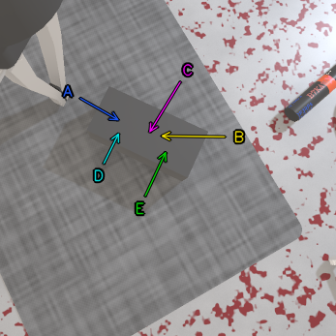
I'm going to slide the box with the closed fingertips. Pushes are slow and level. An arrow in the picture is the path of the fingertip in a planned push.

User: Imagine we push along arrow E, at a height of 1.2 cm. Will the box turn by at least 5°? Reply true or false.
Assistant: true
